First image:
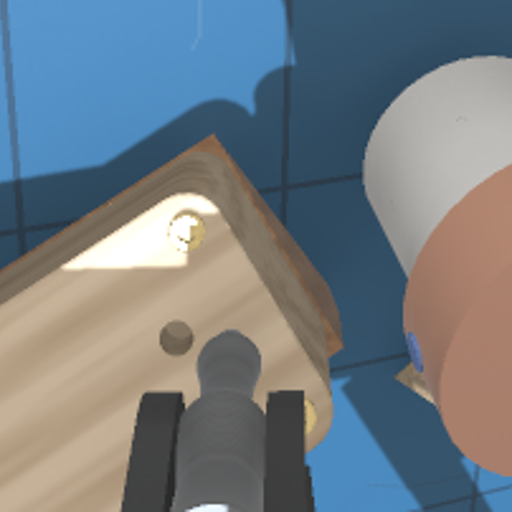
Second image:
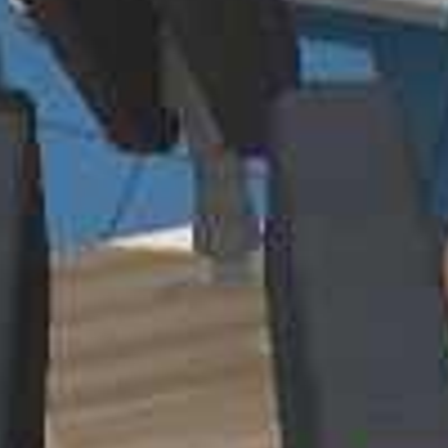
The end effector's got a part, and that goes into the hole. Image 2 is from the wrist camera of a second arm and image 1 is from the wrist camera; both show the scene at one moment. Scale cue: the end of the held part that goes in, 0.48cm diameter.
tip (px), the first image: [230, 345]
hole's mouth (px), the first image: [176, 338]
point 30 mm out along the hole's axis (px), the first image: [149, 445]
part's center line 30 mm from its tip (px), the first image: [221, 458]
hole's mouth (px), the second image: [178, 290]
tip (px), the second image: [232, 282]
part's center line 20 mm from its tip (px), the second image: [216, 143]
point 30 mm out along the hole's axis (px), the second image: [146, 78]
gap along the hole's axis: 2.1 mm
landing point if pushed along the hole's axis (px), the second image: [234, 296]
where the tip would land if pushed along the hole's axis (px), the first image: [231, 339]

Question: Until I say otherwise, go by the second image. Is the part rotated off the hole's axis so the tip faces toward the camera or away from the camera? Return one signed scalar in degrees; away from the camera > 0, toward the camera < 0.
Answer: 1

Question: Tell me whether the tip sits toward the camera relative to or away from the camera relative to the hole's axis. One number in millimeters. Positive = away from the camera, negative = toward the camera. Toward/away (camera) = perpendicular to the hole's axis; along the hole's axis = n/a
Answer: -3.7

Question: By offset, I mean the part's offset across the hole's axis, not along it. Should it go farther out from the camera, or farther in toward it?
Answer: Farther out from the camera, 3.7 mm.

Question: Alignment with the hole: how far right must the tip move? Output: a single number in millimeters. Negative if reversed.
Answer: -7.2

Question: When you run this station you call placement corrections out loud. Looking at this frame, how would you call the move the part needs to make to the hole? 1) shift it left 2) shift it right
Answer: 1

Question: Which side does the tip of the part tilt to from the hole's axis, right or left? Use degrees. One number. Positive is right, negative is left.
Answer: -1
